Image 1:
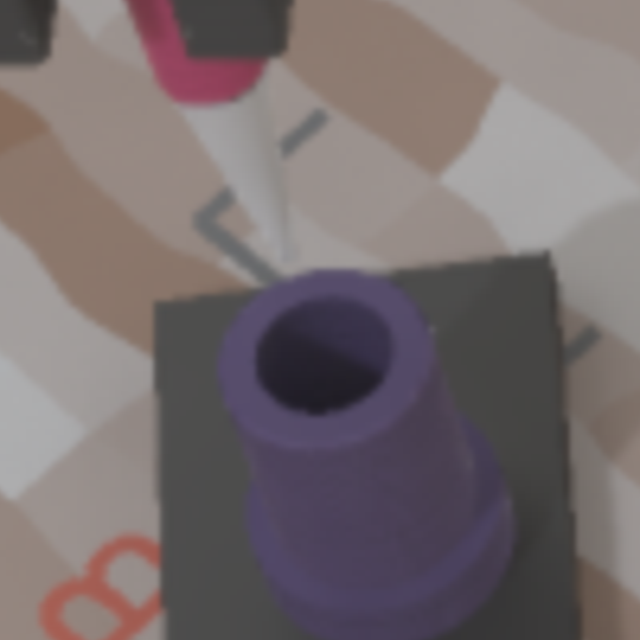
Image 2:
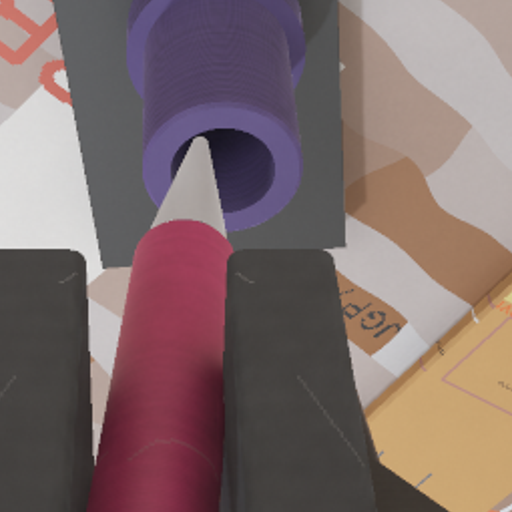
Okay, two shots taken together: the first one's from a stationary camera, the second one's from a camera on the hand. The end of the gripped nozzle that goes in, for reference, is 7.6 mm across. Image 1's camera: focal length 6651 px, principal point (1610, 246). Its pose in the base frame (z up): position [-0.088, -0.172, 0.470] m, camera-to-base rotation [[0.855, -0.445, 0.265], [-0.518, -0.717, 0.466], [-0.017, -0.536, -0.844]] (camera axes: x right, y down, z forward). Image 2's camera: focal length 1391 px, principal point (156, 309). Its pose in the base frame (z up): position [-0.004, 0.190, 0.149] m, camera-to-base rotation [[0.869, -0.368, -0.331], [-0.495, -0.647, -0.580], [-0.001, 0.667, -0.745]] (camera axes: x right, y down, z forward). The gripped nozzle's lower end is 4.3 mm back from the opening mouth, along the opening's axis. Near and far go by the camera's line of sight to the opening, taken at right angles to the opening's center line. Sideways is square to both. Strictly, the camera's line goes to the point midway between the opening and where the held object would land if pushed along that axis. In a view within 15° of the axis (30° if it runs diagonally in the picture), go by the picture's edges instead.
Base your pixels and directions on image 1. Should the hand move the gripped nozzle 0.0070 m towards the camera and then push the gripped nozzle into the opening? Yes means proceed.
No. Swing the gripped nozzle's tail end 9.4° towards the camera, pivoting on its tip. Then make that move, and slide it straight in.
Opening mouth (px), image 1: (324, 355)
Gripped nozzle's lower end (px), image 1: (287, 255)
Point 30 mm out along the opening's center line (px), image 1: (250, 141)
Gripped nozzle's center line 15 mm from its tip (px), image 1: (237, 126)
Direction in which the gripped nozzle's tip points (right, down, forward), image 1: [0.10, 0.65, 0.76]
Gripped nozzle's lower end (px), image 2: (200, 143)
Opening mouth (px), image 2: (222, 171)
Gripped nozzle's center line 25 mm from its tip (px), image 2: (182, 281)
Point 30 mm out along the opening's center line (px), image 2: (234, 378)
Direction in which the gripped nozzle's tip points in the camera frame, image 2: [0.08, -0.55, 0.83]
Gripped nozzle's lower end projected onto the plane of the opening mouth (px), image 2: (199, 118)
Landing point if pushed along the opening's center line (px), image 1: (298, 284)
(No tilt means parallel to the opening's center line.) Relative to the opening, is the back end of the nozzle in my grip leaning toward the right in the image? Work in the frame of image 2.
No
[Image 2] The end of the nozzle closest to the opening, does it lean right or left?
It leans right.
